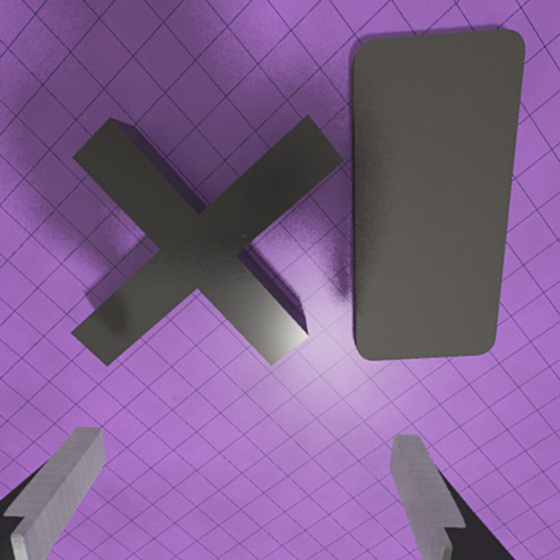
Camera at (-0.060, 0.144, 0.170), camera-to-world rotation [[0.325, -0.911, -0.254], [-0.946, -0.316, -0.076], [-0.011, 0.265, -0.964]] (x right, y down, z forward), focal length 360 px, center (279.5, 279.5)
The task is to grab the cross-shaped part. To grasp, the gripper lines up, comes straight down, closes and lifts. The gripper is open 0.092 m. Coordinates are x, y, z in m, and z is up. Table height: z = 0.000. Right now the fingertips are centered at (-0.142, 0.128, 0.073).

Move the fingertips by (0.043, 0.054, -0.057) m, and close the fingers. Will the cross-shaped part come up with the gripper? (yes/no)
yes

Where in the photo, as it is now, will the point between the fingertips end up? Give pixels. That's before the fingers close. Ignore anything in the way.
(171, 239)

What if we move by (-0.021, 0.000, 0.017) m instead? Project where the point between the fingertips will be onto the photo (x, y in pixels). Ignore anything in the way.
(220, 546)

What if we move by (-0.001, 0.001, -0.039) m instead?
(252, 384)

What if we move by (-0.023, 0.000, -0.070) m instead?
(247, 387)

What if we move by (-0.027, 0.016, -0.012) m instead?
(186, 471)

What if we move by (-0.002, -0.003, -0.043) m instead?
(261, 383)

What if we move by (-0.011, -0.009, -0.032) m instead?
(266, 420)

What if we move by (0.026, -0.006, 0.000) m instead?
(290, 386)
